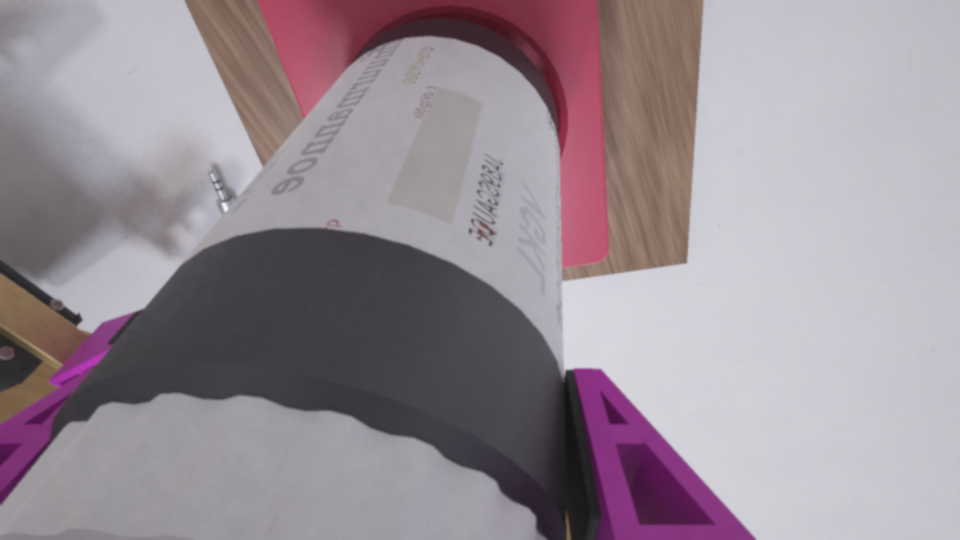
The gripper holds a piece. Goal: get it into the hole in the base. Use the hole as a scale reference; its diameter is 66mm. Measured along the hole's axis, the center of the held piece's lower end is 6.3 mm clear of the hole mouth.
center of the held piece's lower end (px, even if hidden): (448, 133)
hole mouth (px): (454, 131)
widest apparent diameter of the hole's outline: 217 px
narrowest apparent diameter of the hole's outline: 206 px
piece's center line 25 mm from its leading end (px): (434, 176)
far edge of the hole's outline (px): (443, 222)
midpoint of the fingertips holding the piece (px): (353, 402)
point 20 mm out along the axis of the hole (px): (451, 158)
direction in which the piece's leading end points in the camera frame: [0.11, -0.64, 0.76]
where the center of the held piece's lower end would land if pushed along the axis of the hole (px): (449, 125)

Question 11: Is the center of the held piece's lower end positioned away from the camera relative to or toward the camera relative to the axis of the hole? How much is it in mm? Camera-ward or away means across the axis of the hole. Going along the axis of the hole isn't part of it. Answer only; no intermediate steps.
toward, 2 mm

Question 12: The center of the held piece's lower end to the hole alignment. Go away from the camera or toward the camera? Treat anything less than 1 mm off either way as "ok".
away

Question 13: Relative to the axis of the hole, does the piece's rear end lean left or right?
left

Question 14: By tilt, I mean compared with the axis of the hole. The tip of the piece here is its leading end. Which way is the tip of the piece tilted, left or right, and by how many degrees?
Right, 5 degrees

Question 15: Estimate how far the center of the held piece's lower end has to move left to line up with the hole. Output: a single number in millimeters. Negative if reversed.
-2

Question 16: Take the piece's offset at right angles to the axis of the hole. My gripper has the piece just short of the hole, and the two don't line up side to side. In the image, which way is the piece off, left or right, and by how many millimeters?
Left, 2 mm

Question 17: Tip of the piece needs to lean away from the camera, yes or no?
Yes

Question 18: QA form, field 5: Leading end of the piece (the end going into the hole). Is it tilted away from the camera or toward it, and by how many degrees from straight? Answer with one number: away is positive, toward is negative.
-5°
